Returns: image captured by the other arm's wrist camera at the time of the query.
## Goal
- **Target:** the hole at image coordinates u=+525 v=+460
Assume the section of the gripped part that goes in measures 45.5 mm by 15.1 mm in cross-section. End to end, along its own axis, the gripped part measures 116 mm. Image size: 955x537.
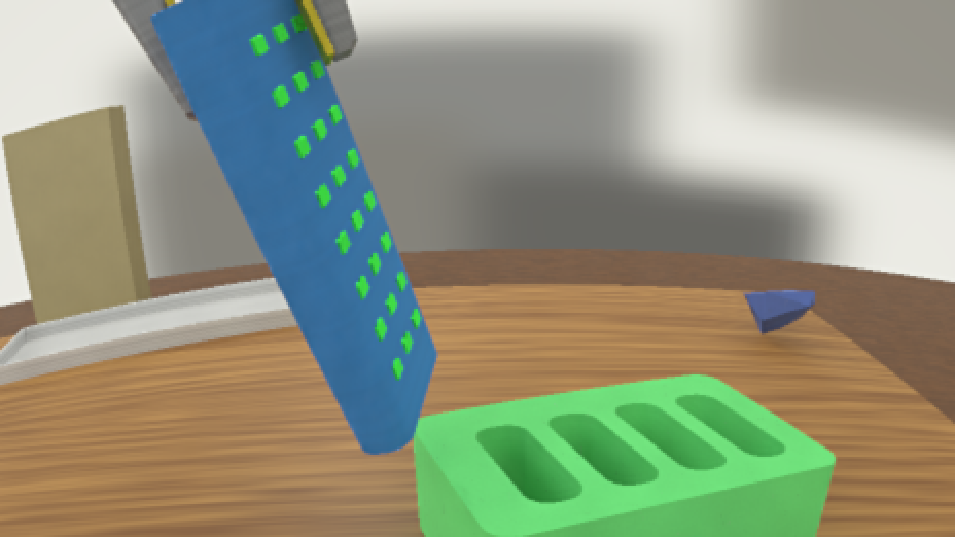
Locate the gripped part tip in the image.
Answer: (401, 397)

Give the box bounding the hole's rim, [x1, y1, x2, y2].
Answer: [475, 425, 582, 502]

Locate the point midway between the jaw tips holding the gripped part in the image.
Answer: (274, 83)

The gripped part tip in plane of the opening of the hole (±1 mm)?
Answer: no

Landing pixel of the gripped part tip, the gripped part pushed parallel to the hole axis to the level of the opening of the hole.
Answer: (405, 454)

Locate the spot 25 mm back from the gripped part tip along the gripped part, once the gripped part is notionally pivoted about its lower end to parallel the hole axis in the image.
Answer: (395, 310)

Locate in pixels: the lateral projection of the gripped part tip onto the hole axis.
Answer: (526, 401)

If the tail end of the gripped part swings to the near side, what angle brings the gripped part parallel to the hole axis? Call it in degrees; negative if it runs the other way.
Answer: -13

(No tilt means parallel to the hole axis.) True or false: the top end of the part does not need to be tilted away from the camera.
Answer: False

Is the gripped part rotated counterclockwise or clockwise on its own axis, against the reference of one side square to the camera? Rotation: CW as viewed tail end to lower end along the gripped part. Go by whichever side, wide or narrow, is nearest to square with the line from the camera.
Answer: clockwise

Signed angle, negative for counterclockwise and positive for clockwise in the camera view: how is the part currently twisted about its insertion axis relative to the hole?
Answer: 30°

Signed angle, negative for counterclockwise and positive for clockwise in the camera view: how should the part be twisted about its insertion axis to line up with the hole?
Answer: -30°

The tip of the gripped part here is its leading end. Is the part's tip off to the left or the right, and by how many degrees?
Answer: The right, 15°

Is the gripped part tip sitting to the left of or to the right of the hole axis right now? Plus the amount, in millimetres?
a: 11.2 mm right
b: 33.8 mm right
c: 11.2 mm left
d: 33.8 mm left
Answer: d

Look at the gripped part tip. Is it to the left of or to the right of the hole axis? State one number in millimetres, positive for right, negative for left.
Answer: -33.8

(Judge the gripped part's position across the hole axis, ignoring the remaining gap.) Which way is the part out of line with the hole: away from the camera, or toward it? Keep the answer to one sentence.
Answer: It is out of line away from the camera.

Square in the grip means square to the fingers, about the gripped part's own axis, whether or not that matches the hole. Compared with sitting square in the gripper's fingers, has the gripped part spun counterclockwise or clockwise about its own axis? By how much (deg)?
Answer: 30° clockwise
